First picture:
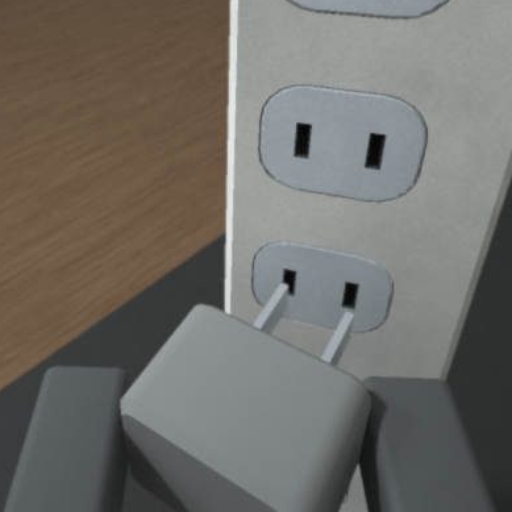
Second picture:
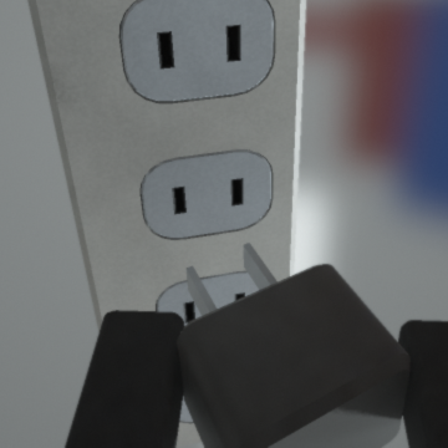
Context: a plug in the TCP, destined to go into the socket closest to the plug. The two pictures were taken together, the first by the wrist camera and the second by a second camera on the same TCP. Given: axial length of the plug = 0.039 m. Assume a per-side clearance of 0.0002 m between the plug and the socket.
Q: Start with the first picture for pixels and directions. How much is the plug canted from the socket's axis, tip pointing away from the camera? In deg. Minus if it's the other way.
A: -1
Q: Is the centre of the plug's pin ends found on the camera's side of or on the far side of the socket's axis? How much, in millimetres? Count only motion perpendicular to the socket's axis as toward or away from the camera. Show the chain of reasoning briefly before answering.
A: The first picture: tip at (315, 308), socket at (319, 289)
The second picture: tip at (218, 265), socket at (208, 196)
Let g be the gap along the axis, d the offset away from the first picture's camera, and s the offset to the right in the first picture
s ≈ 0.0 mm
In the first picture it looks 3.6 mm out along the axis: 0.72 g + 0.69 d = 3.6
In the second picture it looks 13.8 mm out along the axis: 0.67 g - 0.74 d - 0.1 s = 13.8
Solving: g = 12.2 mm, d = -7.6 mm
So: 7.6 mm to the camera's side
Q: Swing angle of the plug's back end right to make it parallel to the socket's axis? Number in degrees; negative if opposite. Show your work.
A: Tip at (315, 308)
30 mm back along its center line: (237, 443)
If it were straight, that would be at (291, 466)
The difference has a component of 57.6 px left
At about 6.97 px/mm, that's 57.6 / 6.97 = 8.3 mm
Its back end leans asin(8.3 / 30) = 16° that way, so its tip points right
So: +16
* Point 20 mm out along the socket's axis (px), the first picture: (306, 369)
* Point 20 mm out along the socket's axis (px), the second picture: (224, 268)
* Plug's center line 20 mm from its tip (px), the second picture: (266, 343)
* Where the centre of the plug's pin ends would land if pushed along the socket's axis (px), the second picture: (209, 222)
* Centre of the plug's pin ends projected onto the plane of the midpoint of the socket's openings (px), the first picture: (323, 262)
